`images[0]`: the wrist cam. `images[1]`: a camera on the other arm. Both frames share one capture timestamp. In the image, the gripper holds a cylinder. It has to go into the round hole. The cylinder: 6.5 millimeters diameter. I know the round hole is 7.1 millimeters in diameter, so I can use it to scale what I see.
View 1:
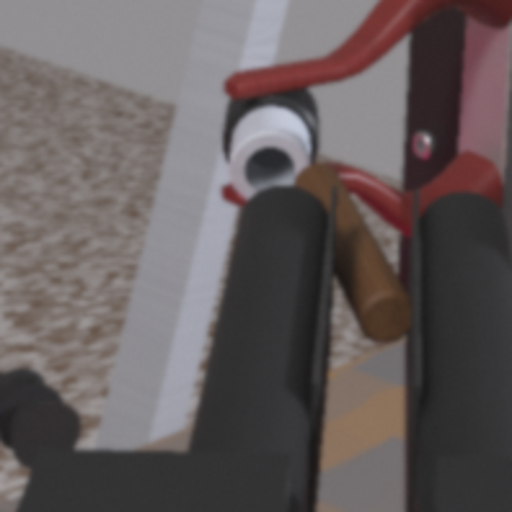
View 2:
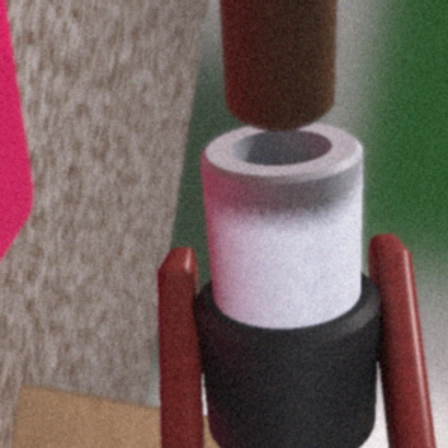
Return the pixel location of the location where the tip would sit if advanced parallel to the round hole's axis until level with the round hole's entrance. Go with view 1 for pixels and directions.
[315, 172]
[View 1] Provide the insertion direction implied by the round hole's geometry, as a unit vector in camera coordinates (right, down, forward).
[-0.14, -0.23, 0.96]
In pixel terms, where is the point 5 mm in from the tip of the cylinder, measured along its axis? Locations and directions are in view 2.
[278, 25]
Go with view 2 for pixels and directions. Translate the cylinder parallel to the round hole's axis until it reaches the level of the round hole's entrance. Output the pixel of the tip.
[283, 182]
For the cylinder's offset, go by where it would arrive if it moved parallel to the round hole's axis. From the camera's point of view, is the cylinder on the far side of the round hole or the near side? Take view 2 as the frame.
The near side
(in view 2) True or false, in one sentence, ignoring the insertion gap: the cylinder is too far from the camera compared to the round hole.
False, it is not too far from the camera.
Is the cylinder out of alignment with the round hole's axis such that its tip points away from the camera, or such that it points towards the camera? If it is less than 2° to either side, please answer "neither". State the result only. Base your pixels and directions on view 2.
Away
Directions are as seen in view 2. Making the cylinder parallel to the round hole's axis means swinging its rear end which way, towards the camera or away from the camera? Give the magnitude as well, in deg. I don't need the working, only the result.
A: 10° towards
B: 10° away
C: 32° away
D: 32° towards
B
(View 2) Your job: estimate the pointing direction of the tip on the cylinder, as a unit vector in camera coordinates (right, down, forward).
[0.05, 0.69, 0.72]
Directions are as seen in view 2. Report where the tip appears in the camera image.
[280, 109]
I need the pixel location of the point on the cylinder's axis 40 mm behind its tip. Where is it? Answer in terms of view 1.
[382, 308]
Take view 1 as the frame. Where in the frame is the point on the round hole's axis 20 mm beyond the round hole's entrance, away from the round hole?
[267, 225]
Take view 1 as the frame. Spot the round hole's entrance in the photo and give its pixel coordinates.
[269, 170]
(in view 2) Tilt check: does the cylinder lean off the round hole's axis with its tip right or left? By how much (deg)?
Left, 1°
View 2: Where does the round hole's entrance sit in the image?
[281, 146]
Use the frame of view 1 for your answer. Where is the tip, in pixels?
[316, 184]
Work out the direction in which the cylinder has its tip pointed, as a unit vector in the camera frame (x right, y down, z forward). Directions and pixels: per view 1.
[-0.31, -0.22, 0.93]
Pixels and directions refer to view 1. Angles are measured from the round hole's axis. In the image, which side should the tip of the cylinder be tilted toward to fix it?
Right
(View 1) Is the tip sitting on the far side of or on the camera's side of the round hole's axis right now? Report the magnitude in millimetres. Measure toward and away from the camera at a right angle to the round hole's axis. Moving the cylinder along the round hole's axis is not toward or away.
Far side, 0.4 mm
